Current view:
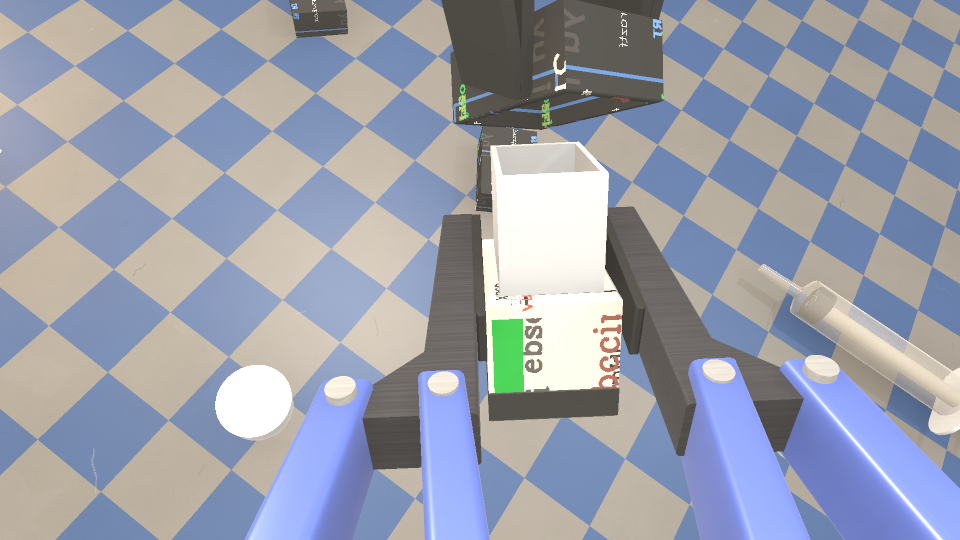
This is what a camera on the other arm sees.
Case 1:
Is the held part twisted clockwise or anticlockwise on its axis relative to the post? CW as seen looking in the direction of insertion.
Anticlockwise
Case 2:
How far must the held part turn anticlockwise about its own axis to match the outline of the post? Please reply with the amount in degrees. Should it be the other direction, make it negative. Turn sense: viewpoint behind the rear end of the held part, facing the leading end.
-34
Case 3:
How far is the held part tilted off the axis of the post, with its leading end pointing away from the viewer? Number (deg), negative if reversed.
-18
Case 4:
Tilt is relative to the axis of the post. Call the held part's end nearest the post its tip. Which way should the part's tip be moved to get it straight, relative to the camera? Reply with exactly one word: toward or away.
away
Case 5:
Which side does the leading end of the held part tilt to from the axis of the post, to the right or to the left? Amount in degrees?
Right, 2 degrees
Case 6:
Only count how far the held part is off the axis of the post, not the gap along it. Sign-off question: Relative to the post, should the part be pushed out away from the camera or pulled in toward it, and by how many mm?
In toward the camera, 6 mm
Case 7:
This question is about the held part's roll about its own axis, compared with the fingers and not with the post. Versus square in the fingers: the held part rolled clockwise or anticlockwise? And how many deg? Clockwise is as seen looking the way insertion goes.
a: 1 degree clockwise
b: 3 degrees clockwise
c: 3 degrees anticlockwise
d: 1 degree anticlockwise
c
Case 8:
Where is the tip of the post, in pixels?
[542, 157]
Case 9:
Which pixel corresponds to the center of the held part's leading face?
[551, 113]
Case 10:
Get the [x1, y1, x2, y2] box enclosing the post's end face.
[490, 141, 608, 178]
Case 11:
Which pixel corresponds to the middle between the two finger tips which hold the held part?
[555, 76]
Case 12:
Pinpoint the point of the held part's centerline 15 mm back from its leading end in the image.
[549, 40]
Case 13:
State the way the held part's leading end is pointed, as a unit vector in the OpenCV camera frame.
[0.04, 1.00, 0.08]
